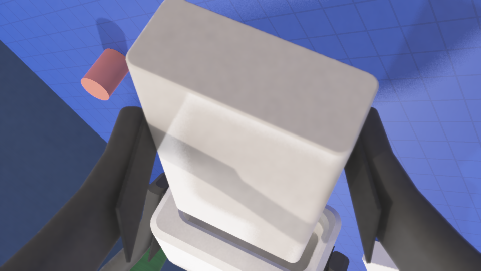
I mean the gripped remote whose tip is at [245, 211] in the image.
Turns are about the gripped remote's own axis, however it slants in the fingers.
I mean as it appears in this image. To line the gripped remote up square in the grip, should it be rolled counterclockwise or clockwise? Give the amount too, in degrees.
25.4 degrees counterclockwise

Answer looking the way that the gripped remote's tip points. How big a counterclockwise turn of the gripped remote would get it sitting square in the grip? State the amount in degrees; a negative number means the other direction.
25.4

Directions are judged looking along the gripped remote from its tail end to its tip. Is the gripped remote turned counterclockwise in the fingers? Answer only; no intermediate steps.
no
